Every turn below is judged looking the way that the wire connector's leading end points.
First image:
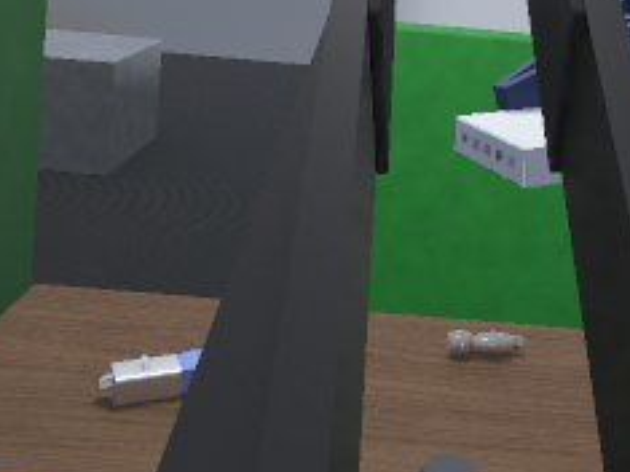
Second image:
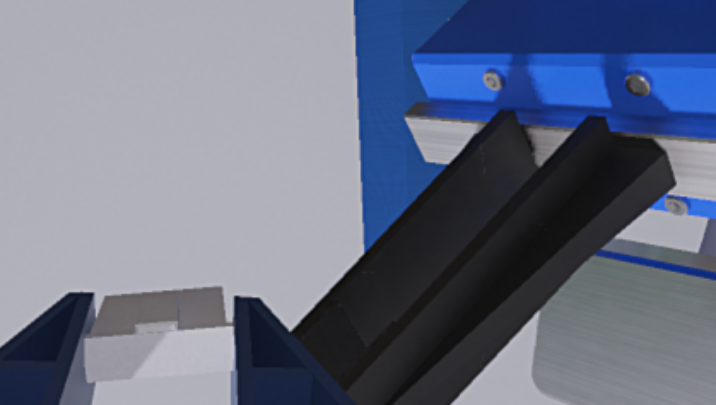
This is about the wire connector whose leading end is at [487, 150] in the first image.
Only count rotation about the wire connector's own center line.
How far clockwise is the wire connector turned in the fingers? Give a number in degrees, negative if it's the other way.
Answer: -6.3
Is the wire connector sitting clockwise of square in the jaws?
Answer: No
